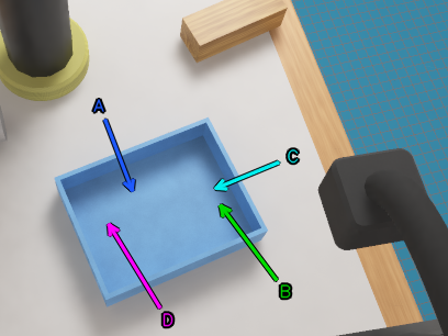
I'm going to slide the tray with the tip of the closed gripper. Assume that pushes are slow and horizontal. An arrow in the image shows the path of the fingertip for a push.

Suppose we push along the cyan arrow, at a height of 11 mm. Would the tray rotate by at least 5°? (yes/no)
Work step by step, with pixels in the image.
The push goes from [278, 162] to [216, 188].
In the image, it goes mostly left.
The center of mass is at [158, 211].
The push's line passes through the center of mass.
Pushing left, through the center of mass, slides it with almost no turn.
Answer: no
